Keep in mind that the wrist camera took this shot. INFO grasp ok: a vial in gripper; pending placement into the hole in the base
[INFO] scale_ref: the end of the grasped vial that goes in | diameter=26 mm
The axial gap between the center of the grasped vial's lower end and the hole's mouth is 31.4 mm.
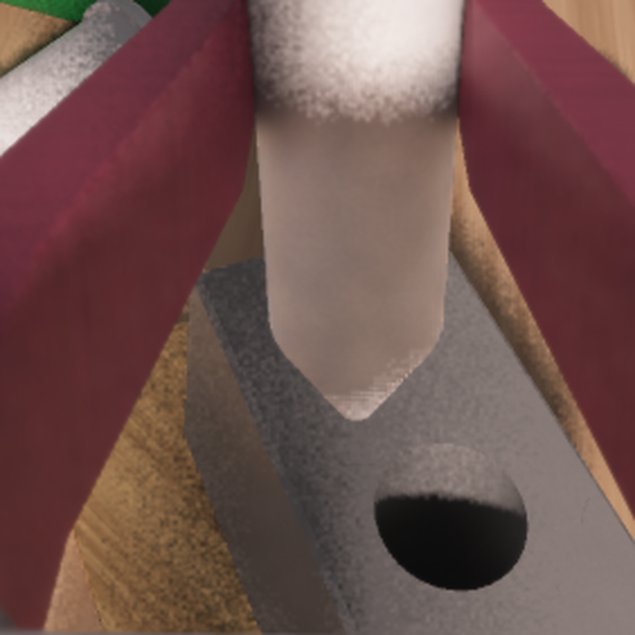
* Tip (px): [356, 402]
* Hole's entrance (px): [451, 513]
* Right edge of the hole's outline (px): [526, 537]
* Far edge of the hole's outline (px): [465, 447]
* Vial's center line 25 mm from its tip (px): [356, 303]
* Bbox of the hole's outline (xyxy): [374, 443, 527, 590]
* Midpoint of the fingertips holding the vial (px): [356, 39]
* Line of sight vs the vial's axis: 34 degrees
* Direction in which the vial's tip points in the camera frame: [0.02, 0.79, 0.62]
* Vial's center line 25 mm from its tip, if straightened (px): [374, 305]
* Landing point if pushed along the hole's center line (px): [336, 504]
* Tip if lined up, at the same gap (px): [481, 413]
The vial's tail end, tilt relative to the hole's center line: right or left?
Left
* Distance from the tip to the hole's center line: 20.3 mm
